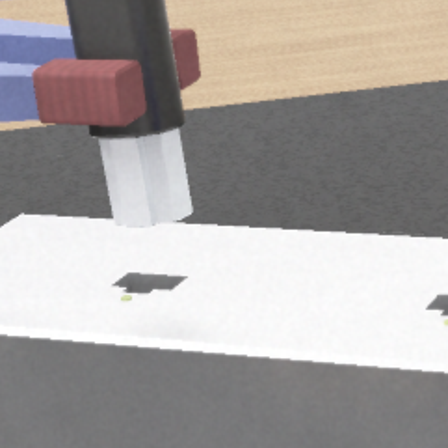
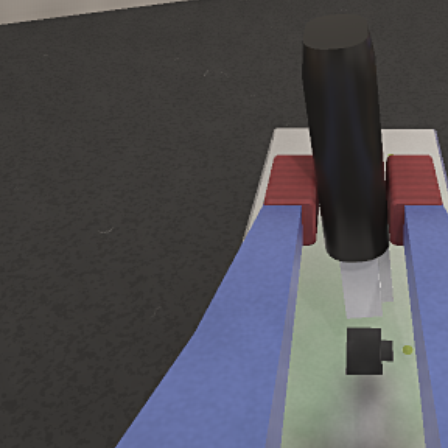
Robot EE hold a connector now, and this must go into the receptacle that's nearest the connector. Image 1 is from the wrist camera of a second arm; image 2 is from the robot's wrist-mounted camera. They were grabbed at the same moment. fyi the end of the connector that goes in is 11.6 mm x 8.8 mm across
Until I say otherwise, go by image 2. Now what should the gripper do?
Swing the connector's back end 5° right and 6° to the far side, pivoting on its lower end. Shift the connector 2.5 mm to the near side. Then slide it straight in.
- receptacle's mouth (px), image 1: (149, 281)
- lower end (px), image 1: (154, 219)
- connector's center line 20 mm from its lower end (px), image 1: (132, 100)
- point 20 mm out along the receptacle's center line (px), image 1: (133, 168)
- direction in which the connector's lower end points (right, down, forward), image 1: [0.13, 0.93, 0.35]
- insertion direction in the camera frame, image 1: [0.07, 0.89, 0.45]
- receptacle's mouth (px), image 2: (364, 350)
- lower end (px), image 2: (364, 294)
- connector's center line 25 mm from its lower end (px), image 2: (352, 188)
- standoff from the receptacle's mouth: 11.2 mm
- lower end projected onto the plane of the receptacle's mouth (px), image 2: (363, 340)
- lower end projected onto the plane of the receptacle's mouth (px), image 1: (162, 282)
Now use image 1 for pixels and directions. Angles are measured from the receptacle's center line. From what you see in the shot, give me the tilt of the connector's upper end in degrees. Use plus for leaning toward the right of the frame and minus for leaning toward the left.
-2°
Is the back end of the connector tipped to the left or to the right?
left
